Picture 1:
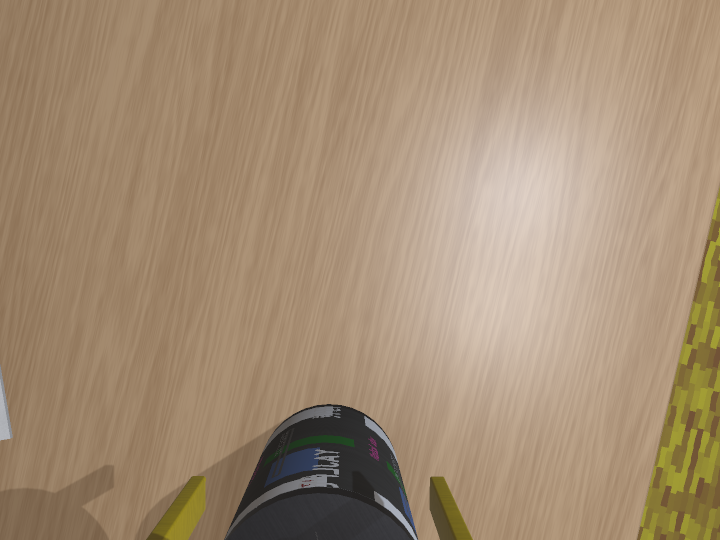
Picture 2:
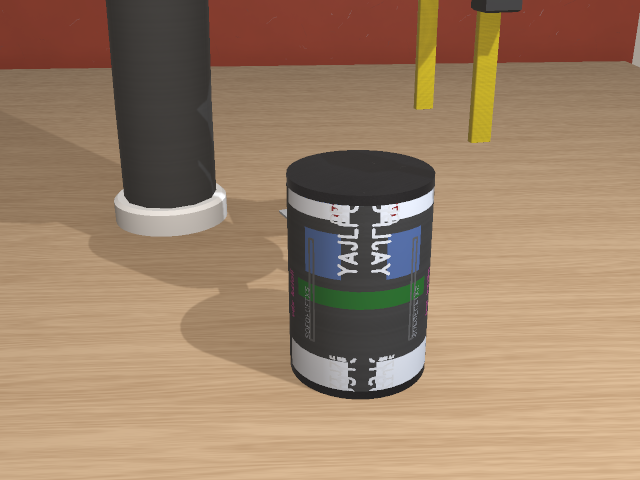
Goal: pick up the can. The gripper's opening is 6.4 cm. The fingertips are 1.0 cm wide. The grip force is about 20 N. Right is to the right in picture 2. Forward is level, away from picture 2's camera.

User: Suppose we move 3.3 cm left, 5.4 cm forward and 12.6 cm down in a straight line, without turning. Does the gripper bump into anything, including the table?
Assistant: Yes.
